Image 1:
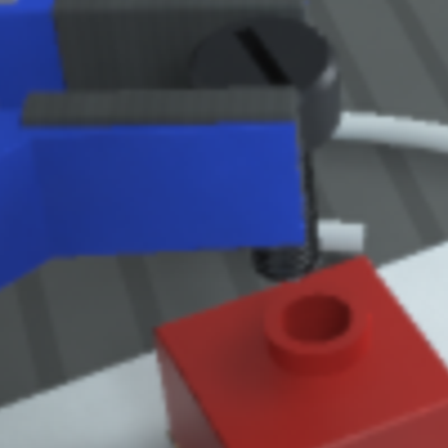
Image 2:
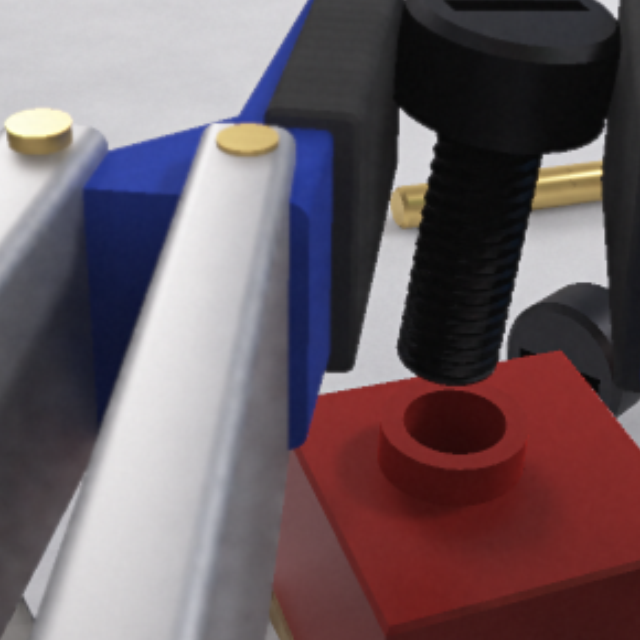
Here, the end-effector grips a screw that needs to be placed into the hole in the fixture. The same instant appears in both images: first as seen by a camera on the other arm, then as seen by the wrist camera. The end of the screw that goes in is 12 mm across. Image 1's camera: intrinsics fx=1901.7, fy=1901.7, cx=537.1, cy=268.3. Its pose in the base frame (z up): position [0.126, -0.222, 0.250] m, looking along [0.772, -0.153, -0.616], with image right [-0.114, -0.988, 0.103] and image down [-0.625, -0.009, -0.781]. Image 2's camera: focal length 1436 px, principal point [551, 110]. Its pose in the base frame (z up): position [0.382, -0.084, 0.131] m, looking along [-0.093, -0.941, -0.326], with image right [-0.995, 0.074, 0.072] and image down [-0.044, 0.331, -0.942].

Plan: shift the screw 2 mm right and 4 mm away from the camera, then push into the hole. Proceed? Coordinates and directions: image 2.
Not yet. Swing the screw's rear end 4 degrees left, pivoting on its tip. Then make that move, and slide it straight in.
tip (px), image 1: [286, 259]
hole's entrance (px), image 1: [316, 318]
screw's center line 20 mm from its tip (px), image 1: [276, 171]
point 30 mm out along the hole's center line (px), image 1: [303, 181]
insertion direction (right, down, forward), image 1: [-0.01, 0.75, 0.66]
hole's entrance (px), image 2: [455, 421]
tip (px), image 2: [446, 357]
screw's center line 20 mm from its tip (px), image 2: [477, 204]
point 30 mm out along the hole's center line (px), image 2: [480, 201]
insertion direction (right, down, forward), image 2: [-0.12, 0.90, 0.41]
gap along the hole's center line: 12 mm
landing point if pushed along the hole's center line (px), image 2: [437, 441]
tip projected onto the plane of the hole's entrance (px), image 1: [292, 312]
